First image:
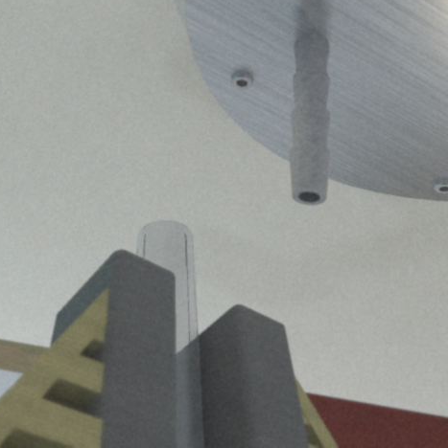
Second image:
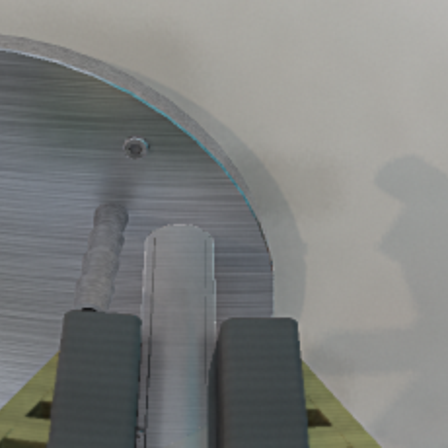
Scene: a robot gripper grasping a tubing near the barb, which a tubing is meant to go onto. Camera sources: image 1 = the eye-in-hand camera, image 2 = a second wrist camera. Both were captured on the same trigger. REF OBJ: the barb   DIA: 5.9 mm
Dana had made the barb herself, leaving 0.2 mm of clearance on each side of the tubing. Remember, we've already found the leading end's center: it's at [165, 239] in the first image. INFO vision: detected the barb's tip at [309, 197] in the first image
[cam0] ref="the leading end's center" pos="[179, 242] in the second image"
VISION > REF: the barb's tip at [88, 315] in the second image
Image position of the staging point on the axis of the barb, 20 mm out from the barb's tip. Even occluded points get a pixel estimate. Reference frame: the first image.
[306, 350]
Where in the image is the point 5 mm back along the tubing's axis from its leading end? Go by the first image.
[165, 265]
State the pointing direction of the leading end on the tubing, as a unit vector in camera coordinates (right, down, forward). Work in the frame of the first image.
[0.00, -0.54, 0.84]
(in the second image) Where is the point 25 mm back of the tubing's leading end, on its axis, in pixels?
[176, 419]
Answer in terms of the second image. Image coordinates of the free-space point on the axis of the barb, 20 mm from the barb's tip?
[66, 408]
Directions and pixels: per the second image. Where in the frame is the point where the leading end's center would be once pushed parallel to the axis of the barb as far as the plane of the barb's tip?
[180, 220]
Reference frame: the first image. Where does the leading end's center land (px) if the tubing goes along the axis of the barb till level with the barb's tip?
[171, 206]
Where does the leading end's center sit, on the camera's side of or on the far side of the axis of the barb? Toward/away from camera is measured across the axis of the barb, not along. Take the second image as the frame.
camera's side
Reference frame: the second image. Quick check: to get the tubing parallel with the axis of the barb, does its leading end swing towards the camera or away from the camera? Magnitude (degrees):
away, 21°
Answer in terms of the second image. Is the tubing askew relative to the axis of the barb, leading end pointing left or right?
left
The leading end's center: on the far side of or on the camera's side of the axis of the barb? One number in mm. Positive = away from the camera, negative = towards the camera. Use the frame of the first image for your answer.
8.2
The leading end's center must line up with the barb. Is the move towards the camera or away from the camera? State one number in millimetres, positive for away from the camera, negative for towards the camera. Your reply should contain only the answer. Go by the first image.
-8.2
